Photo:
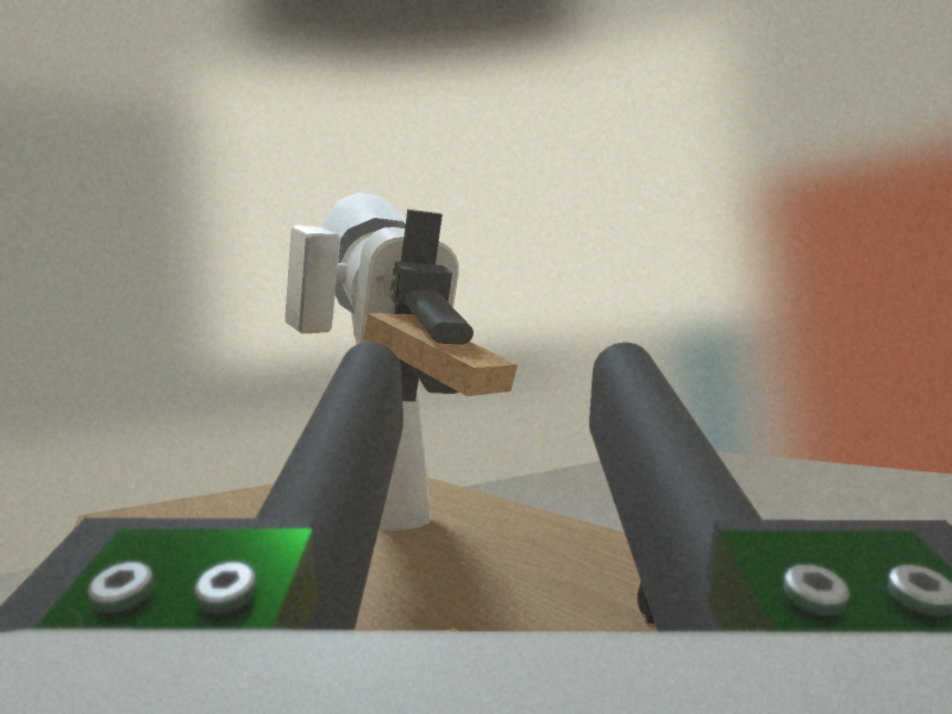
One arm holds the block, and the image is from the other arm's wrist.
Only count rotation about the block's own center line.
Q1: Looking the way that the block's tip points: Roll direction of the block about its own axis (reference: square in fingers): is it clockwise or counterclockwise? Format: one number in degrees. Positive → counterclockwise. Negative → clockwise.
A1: 5
